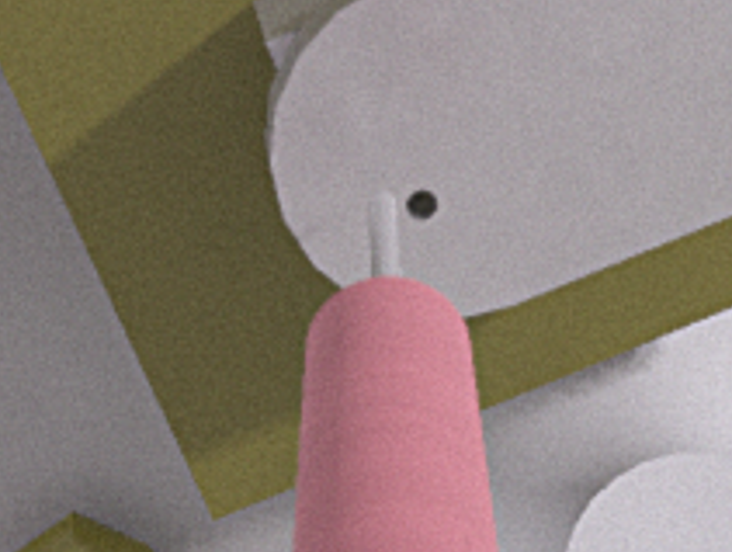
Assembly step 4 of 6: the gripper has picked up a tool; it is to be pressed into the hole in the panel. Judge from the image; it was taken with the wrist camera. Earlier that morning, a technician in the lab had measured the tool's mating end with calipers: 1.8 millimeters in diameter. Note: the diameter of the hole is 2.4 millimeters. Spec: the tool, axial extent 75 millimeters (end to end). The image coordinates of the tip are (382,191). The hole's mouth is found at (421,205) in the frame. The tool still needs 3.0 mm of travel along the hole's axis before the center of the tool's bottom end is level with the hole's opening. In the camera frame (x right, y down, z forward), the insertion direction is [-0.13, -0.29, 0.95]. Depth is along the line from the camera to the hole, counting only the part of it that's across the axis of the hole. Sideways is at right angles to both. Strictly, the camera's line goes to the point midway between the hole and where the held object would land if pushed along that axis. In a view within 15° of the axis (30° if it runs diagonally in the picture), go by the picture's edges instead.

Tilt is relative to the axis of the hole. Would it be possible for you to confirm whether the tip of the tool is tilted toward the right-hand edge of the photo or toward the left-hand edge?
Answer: It is tilted toward the right-hand edge.
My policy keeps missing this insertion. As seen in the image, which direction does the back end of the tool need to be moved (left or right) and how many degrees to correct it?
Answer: Right, 7 degrees
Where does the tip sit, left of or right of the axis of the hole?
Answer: Left
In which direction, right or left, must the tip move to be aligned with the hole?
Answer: Right
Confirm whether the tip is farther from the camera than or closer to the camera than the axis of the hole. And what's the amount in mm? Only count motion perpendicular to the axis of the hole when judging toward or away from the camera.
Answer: Closer, 3.4 mm
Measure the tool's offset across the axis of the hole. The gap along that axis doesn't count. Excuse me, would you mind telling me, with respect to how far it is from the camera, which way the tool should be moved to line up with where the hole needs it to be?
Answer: Farther from the camera
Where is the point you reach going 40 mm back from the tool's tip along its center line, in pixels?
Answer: (391,465)
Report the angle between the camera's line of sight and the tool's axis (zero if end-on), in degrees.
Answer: 20 deg
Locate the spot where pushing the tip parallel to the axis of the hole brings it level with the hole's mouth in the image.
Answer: (376,177)
